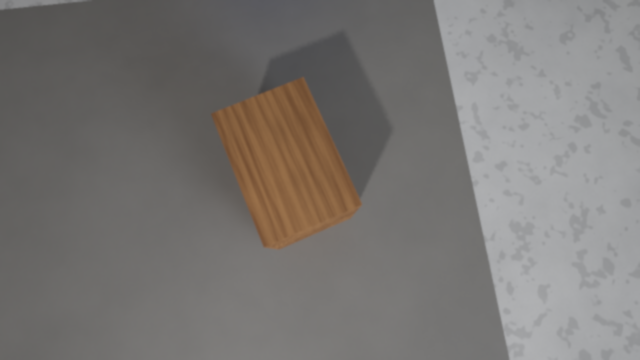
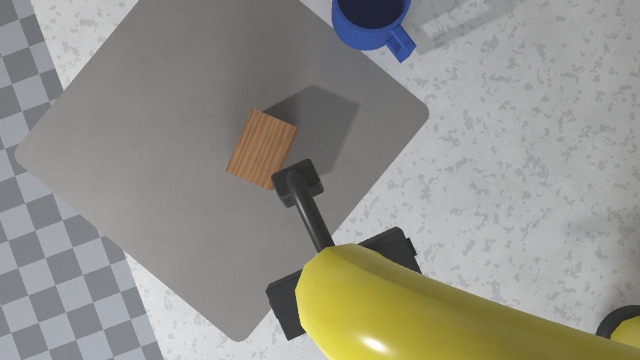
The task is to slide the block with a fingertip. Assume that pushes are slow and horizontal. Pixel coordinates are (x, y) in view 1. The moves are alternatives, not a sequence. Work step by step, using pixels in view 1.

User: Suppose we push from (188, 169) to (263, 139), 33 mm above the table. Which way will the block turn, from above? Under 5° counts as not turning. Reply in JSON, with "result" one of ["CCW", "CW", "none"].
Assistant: Center of mass: (289, 172)
Looking along the push, its line passes 24 mm left of the center of mass.
Pushing on the left turns it clockwise.
Answer: {"result": "CW"}

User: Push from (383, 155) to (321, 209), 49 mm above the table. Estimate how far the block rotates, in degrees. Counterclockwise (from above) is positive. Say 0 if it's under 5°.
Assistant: Center of mass: (289, 172)
Looking along the push, its line passes 29 mm left of the center of mass.
Pushing on the left turns it clockwise.
Answer: -31

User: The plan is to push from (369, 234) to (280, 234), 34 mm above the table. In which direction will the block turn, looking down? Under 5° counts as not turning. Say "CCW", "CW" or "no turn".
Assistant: Center of mass: (289, 172)
Looking along the push, its line passes 35 mm left of the center of mass.
Pushing on the left turns it clockwise.
Answer: CW
